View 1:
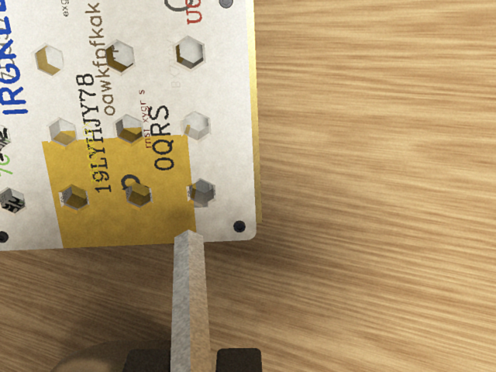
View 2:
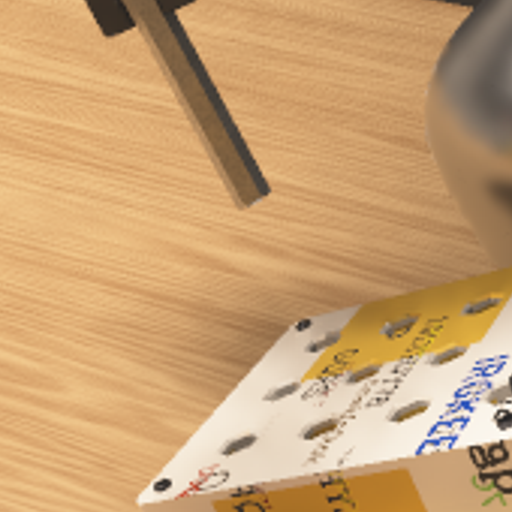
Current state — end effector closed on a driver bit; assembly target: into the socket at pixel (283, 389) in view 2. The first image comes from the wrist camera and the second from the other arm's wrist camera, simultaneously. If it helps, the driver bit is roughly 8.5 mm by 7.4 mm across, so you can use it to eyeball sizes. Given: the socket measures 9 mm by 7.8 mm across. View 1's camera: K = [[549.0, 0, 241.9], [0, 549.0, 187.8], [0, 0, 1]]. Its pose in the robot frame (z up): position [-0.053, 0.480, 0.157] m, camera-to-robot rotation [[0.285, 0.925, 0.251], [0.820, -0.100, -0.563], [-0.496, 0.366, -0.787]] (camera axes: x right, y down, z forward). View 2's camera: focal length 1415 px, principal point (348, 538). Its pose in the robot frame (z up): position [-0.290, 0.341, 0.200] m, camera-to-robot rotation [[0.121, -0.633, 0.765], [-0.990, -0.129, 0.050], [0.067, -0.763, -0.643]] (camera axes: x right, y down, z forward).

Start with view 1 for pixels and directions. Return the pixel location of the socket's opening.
(195, 127)
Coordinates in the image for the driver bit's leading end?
(189, 242)
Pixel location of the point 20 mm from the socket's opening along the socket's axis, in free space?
(189, 148)
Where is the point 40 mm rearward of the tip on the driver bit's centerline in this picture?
(191, 346)
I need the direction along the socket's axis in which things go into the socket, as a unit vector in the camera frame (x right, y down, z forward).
[0.00, -0.40, 0.92]
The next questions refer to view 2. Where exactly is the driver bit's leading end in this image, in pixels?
(255, 201)
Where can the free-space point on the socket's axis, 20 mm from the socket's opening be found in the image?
(244, 309)
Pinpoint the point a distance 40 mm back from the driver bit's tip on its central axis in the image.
(161, 29)
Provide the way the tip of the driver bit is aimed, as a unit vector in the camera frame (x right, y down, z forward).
[0.47, 0.81, 0.35]
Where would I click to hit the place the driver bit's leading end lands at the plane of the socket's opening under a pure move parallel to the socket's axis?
(322, 345)
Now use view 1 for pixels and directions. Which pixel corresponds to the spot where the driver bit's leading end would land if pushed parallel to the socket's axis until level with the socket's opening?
(199, 188)
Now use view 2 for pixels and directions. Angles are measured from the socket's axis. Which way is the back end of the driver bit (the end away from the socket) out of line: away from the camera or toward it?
Away from the camera
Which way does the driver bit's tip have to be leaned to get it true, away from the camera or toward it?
Away
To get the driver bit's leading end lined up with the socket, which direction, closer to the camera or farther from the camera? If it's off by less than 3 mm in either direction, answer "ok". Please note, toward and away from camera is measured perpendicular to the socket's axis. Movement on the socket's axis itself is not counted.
Closer
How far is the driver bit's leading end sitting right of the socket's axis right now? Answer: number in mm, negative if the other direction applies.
12.2
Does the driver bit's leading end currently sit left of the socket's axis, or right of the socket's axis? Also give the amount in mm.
Right, 12.2 mm
